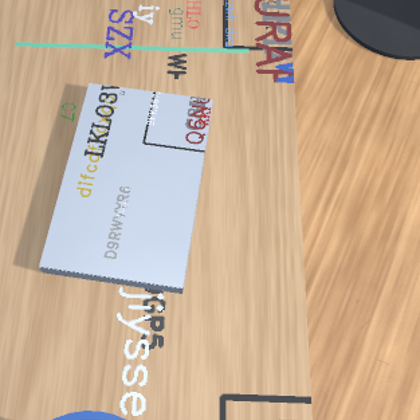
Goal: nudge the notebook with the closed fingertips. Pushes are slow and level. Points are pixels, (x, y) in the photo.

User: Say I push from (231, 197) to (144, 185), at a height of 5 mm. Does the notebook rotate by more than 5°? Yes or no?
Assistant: No
